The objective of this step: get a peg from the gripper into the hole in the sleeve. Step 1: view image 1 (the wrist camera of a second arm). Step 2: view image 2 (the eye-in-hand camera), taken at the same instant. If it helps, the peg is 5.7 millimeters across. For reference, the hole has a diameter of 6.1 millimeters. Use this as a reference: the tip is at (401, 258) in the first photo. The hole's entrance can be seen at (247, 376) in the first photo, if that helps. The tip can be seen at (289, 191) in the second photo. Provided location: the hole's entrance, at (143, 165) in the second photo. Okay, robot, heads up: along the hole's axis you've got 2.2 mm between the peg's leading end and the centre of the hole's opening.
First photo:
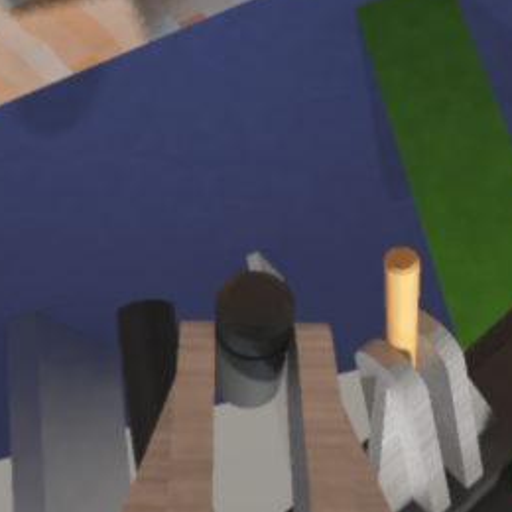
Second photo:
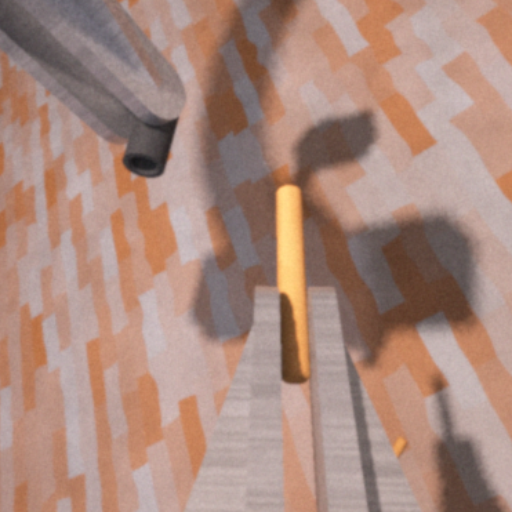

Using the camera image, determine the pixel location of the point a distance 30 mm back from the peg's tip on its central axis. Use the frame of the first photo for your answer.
(401, 341)
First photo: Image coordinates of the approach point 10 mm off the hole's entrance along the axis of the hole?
(244, 401)
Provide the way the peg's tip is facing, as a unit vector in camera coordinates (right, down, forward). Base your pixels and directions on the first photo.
[-0.21, -0.58, -0.79]
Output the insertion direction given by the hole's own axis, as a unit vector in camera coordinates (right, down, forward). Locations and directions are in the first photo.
[-0.01, -0.57, -0.82]
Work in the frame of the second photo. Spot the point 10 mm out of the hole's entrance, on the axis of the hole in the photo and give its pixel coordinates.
(132, 201)
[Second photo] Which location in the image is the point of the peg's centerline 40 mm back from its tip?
(294, 357)
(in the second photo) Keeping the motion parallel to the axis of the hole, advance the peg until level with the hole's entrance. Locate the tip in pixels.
(290, 183)
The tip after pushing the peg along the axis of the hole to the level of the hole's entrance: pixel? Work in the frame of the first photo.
(404, 251)
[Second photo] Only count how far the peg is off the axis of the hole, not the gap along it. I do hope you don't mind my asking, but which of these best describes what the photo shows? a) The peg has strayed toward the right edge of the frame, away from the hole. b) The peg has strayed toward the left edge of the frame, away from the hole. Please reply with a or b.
a
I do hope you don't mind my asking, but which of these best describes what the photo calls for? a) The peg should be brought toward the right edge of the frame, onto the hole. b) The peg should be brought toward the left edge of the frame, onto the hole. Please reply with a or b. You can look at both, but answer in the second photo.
b
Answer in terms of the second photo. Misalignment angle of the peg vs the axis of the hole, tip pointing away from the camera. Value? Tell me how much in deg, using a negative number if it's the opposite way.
+10
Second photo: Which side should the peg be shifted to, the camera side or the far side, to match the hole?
The far side, 6.2 mm.
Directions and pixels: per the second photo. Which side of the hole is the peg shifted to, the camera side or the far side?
The camera side, 6.2 mm.
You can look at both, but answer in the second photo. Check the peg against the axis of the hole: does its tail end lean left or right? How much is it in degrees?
Right, 6 deg
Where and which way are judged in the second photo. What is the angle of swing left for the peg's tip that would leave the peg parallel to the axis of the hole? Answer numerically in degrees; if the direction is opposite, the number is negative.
-6
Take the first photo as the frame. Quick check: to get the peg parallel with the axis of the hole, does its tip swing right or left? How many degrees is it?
Right, 11 deg
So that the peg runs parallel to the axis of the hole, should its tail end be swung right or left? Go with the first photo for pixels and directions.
Left
